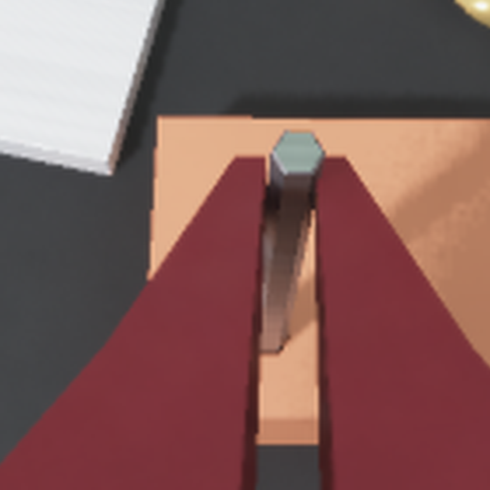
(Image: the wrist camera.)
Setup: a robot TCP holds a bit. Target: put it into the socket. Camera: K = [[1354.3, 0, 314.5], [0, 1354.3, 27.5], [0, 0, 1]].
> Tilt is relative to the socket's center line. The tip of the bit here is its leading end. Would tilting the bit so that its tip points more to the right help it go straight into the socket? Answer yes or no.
yes
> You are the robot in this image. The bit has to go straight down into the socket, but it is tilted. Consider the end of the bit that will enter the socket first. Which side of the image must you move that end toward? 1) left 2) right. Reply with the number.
2
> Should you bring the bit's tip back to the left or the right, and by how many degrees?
The right, 3°
